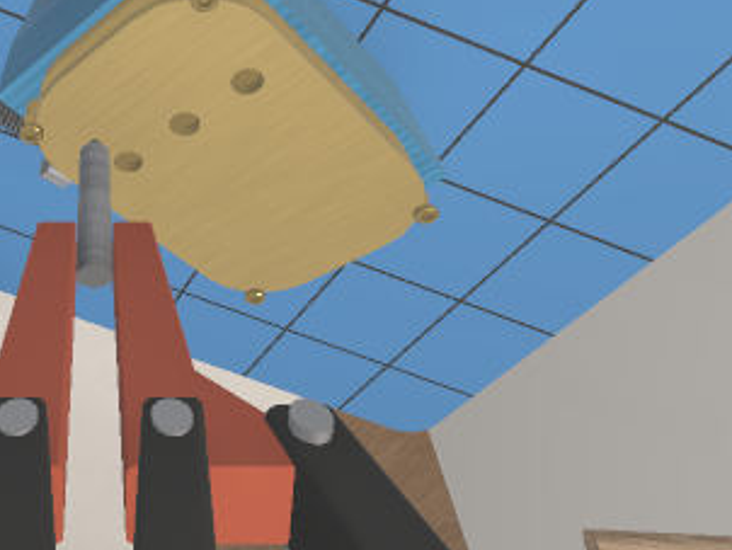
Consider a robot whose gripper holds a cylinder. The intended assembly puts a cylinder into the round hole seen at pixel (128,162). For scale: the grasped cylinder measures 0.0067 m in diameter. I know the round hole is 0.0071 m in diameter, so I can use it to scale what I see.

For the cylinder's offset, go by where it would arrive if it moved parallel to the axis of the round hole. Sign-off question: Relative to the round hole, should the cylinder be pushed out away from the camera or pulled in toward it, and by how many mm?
Out away from the camera, 8 mm

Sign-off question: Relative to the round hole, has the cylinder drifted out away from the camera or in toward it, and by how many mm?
In toward the camera, 8 mm

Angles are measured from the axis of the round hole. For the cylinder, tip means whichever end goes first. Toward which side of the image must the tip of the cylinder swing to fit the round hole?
Right

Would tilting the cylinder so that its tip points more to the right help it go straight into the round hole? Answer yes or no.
yes

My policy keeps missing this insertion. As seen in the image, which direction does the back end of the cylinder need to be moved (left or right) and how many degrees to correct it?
Left, 3 degrees

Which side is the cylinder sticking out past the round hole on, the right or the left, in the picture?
left

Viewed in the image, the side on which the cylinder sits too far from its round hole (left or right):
Left

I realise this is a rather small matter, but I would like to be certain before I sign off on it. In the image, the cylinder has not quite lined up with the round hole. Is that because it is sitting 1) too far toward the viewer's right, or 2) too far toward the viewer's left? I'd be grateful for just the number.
2
